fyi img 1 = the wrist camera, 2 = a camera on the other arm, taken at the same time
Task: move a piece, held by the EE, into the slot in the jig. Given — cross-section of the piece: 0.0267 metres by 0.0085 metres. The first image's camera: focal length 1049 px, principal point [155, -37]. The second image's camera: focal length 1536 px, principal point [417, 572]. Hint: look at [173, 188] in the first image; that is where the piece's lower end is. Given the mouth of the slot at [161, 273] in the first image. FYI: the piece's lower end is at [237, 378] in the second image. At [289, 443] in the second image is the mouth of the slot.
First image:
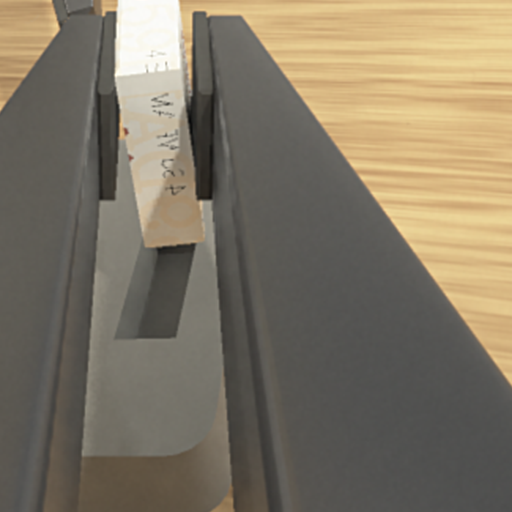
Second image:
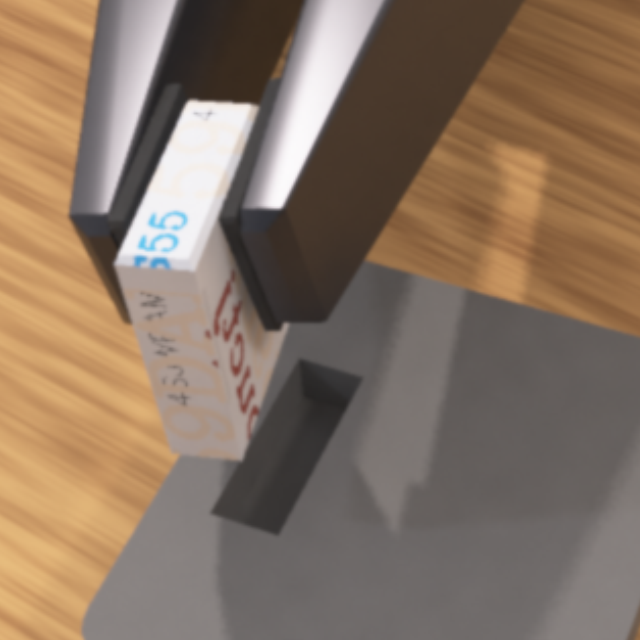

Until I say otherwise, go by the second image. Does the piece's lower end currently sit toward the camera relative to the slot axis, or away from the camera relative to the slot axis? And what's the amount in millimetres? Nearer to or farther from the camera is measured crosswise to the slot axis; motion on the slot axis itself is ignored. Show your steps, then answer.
The second image: bottom at [237, 378], slot at [289, 443]
The first image: bottom at [173, 188], slot at [161, 273]
Let g be the gap along the axis, d the offset away from the second image's camera, and s the offset to the right in the second image
s ≈ -5.2 mm
In the second image it looks 8.5 mm out along the axis: 0.63 g + 0.78 d + 0.02 s = 8.5
In the first image it looks 11.5 mm out along the axis: 0.77 g - 0.62 d - 0.12 s = 11.5
Solving: g = 13.9 mm, d = -0.2 mm
Answer: toward, 0.2 mm
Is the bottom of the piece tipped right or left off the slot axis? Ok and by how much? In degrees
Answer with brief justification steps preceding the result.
Bottom at [237, 378]
30 mm back along its center line: [190, 179]
If it were straight, that would be at [207, 189]
The difference has a component of 15.3 px left
At about 9.53 px/mm, that's 15.3 / 9.53 = 1.6 mm
Its back end leans asin(1.6 / 30) = 3° that way, so its bottom points right
Answer: right, 3°
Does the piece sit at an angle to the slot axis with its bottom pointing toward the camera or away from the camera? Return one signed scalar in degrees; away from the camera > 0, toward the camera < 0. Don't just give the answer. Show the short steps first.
If it were straight, the piece would be seen about 41° from end-on
It's seen about 45° from end-on
Its back end leans 45 - 41 = 4° away from the camera, so its bottom points toward the camera
Answer: -4
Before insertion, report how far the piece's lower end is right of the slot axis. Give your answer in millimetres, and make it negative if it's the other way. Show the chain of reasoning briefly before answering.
Bottom at [237, 378], slot at [289, 443]
Gap along the axis ≈ 13.9 mm
Pushed straight in, it lands at [249, 450]
Its miss has a component of 40.6 px left
Scale that way ≈ 7.77 px/mm
Offset = 40.6 / 7.77 = 5.2 mm
Answer: -5.2
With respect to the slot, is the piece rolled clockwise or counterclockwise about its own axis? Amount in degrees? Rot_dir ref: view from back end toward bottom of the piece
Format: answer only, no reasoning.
counterclockwise, 11°
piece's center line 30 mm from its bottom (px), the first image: [146, 19]
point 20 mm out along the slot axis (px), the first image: [133, 168]
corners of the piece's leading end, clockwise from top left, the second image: [236, 305], [290, 309], [238, 459], [181, 453]
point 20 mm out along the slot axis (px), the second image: [275, 337]
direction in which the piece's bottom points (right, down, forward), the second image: [0.07, 0.60, 0.80]
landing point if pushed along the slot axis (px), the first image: [190, 259]
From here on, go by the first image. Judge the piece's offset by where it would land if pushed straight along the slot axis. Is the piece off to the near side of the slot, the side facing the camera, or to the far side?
far
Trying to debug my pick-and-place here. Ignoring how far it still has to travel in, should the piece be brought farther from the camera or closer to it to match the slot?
Closer
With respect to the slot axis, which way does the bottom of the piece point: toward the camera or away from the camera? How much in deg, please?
away, 3°
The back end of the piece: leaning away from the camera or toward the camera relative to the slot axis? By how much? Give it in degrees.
toward, 3°
